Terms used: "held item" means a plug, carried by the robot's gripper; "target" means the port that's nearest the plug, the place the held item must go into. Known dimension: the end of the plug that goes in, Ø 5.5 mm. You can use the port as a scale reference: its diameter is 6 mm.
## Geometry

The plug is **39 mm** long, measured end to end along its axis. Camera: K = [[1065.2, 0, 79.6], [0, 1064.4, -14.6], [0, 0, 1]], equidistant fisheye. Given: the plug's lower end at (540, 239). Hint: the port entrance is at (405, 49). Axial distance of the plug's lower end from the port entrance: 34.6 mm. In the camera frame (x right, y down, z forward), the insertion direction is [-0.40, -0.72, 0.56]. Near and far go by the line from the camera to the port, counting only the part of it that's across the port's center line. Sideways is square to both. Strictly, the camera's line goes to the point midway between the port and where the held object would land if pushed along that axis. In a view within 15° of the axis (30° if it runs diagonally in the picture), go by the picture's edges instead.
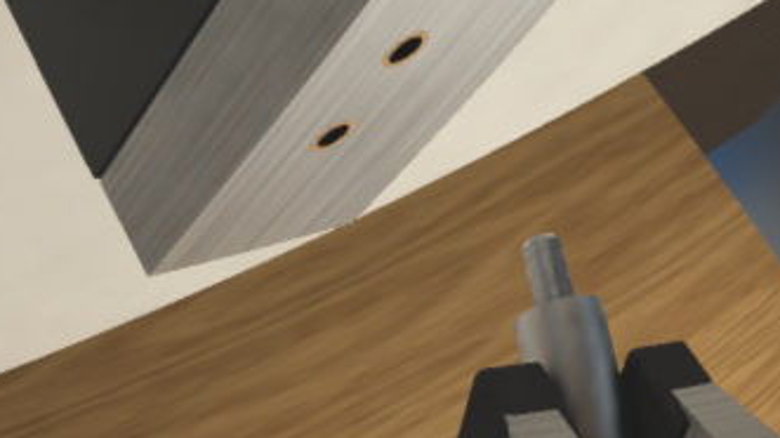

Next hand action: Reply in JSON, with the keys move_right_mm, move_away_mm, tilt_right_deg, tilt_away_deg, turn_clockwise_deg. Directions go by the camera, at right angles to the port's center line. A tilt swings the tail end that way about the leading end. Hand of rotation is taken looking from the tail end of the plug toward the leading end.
{"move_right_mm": -0.4, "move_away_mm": -0.4, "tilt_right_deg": 18, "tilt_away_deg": 14, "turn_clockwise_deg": 0}
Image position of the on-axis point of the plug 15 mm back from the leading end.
(564, 341)
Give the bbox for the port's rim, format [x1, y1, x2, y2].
[388, 35, 422, 63]
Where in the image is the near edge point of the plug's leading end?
(538, 235)
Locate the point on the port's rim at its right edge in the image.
(422, 37)
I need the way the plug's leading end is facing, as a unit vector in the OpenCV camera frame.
[-0.02, -0.77, 0.63]
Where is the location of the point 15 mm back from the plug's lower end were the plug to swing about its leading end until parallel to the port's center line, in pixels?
(599, 329)
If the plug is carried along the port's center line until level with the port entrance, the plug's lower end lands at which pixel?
(408, 48)
